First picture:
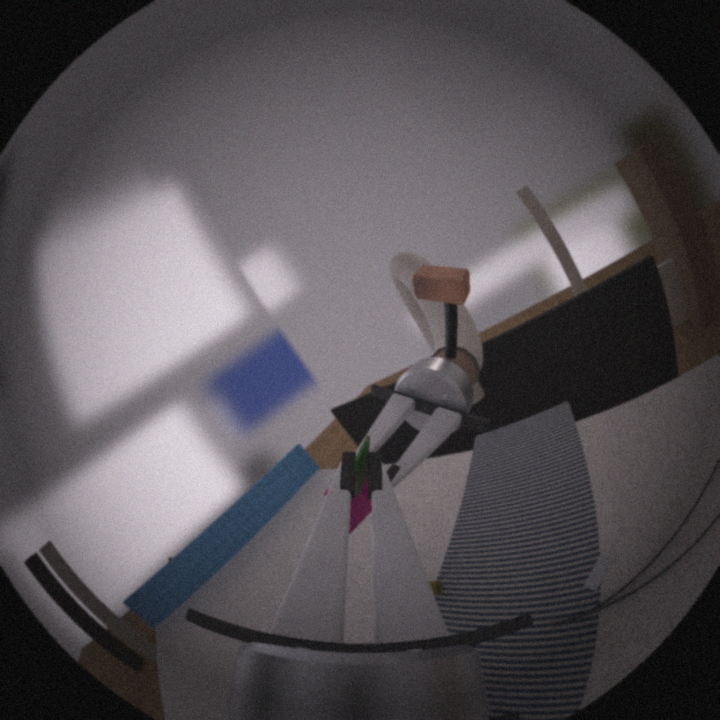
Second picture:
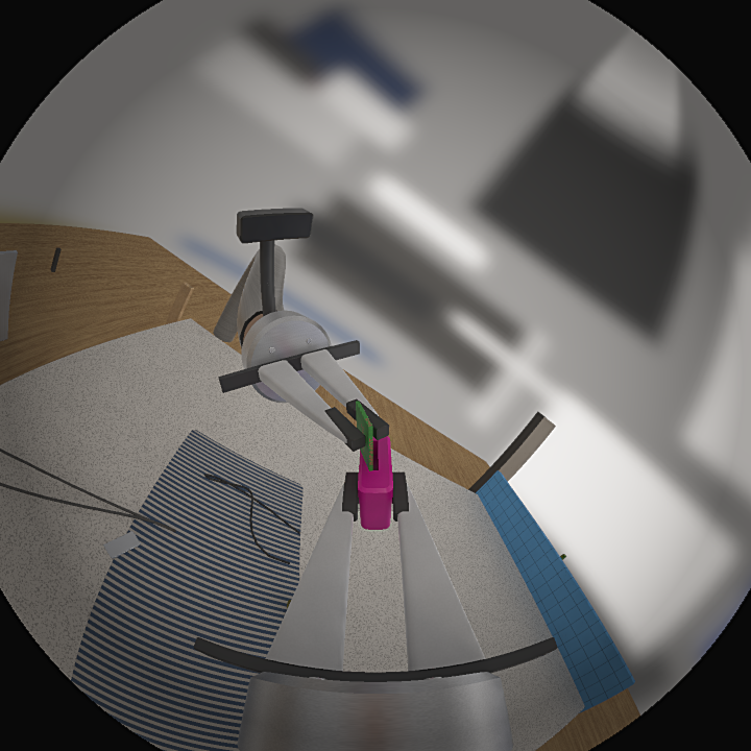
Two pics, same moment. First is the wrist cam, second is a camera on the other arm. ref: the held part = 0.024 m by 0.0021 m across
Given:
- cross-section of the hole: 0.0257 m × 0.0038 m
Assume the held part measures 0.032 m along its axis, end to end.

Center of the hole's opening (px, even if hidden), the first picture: (353, 481)
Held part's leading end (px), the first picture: (362, 482)
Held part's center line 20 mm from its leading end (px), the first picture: (362, 461)
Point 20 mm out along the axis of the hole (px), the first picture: (352, 460)
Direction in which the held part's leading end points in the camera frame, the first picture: [0.00, 0.93, 0.36]
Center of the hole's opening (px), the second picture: (374, 454)
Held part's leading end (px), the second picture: (364, 457)
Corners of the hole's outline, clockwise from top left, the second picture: (371, 440), (377, 440), (377, 469), (371, 469)
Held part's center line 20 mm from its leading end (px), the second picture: (364, 430)
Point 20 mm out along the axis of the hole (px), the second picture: (374, 428)
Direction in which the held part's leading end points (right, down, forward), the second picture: [0.00, 0.89, 0.46]
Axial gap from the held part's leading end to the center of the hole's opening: 0.2 mm
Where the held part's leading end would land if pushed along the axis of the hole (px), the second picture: (364, 457)
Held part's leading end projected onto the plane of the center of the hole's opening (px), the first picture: (362, 482)

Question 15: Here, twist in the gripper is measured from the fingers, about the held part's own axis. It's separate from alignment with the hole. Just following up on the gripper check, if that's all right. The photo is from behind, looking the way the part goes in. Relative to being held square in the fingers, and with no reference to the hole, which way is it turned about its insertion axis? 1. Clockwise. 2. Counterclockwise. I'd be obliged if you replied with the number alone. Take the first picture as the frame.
1

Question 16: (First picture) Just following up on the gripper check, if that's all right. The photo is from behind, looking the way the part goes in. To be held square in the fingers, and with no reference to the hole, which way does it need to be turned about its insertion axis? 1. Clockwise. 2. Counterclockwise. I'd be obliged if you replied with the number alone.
2

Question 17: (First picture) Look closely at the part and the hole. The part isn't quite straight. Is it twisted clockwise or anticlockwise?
anticlockwise

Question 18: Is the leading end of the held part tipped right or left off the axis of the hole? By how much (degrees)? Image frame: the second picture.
0 degrees
